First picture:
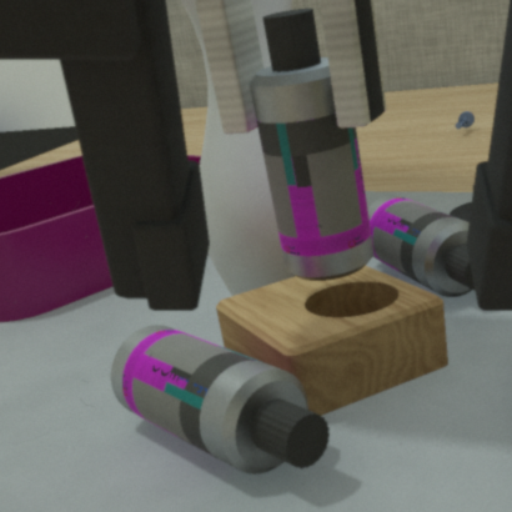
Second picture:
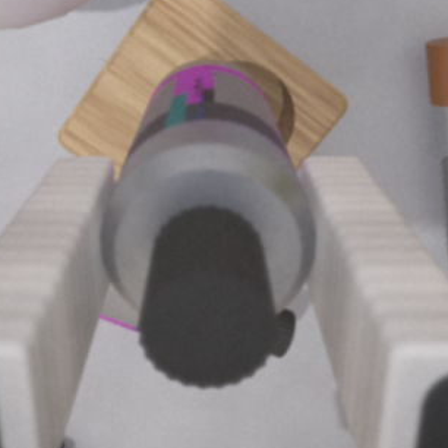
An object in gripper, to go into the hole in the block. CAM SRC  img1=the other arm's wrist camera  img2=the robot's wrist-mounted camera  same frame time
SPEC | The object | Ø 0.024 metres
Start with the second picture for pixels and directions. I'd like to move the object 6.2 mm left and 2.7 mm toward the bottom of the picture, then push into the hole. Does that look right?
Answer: Not yet. That move goes the wrong way. Swing the object's back end 3 deg toward the top of the picture, pivoting on its leading end. Move the object 6.2 mm right and 2.7 mm toward the bottom of the picture. Then slide it straight in.
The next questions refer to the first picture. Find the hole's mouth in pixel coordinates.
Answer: [351, 298]
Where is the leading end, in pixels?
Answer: [330, 265]
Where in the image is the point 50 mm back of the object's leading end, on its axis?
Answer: [298, 73]
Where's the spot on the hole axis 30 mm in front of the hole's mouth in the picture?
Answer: [337, 188]
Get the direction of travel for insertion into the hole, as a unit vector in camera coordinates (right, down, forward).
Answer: [0.12, 0.89, 0.44]
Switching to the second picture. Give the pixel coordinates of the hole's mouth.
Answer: [236, 119]
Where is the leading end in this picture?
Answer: [208, 115]
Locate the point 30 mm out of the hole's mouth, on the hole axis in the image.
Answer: [246, 164]
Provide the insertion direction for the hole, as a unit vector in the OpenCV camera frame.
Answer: [0.00, -0.24, 0.97]
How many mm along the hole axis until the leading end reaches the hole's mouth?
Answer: 8.2 mm
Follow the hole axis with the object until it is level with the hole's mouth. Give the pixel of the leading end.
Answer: [207, 106]
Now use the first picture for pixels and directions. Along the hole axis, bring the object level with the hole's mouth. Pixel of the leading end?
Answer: [334, 294]
